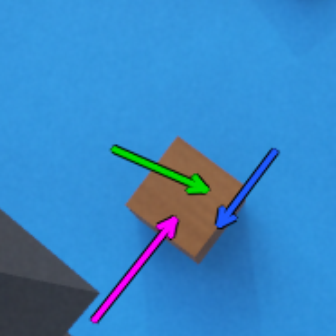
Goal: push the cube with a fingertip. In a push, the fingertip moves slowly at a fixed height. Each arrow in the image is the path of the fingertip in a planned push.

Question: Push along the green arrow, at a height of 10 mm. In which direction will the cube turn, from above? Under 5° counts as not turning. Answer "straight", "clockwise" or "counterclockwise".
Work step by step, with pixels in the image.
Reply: The push goes from (114, 149) to (205, 189).
In the image, it goes mostly right.
The center of mass is at (188, 204).
The push's line passes above the center of mass.
Pushing right, above the center of mass, turns it clockwise.
Answer: clockwise
